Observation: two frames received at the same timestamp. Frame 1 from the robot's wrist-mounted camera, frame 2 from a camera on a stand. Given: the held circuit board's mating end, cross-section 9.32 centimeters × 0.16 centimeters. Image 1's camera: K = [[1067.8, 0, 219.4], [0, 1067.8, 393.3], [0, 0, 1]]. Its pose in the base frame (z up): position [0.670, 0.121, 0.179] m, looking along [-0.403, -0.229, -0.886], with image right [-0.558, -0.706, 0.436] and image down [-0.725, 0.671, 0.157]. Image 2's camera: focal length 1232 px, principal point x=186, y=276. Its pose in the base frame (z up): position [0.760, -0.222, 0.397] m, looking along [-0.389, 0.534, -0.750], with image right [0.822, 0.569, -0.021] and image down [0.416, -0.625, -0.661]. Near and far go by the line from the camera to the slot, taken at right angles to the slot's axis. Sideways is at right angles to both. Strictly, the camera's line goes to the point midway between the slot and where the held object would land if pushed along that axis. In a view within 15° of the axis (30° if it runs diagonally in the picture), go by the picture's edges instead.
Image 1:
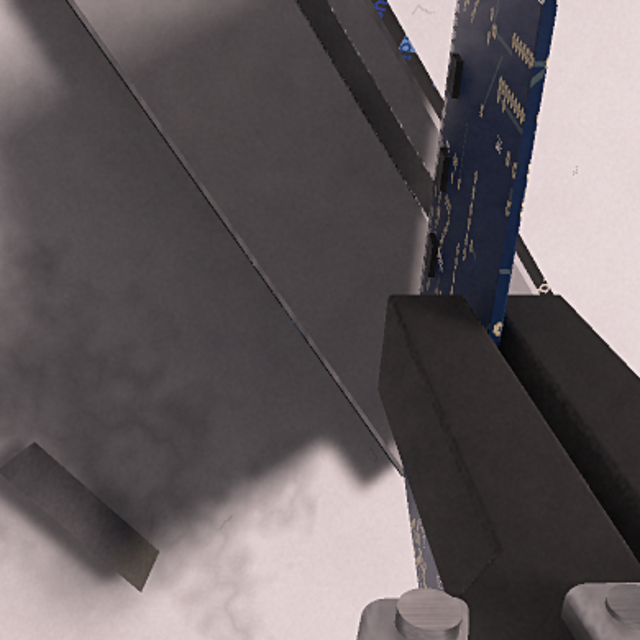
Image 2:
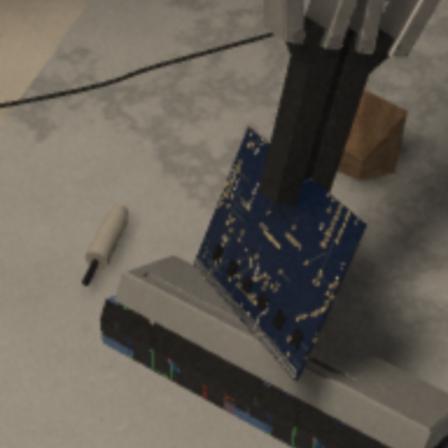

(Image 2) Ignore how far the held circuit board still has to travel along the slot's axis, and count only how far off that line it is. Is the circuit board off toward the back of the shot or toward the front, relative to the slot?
Toward the back
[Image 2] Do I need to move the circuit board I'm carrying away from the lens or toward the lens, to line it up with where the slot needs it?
I need to move it toward the lens.
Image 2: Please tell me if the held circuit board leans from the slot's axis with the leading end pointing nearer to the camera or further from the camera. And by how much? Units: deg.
nearer, 2.8°
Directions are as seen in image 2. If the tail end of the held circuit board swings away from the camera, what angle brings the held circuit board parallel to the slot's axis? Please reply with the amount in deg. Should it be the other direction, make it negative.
-2.8
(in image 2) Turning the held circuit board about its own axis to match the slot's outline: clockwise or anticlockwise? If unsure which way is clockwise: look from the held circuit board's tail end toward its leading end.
anticlockwise
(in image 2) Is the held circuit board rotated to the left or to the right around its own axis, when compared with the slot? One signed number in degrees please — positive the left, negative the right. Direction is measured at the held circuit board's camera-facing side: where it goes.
35.5
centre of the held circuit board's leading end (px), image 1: x=434, y=208
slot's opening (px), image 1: x=426, y=192
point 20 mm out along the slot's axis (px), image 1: x=449, y=233
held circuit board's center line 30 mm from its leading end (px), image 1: x=455, y=276
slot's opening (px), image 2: x=245, y=325
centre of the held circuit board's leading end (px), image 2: x=241, y=318
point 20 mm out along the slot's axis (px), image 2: x=261, y=279
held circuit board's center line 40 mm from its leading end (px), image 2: x=280, y=225
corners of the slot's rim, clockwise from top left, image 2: x=143, y=274, x=148, y=273, x=356, y=379, x=352, y=382
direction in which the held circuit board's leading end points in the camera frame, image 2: [-0.35, 0.88, 0.32]
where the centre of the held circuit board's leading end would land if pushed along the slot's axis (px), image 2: x=240, y=322
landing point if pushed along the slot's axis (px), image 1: x=433, y=205
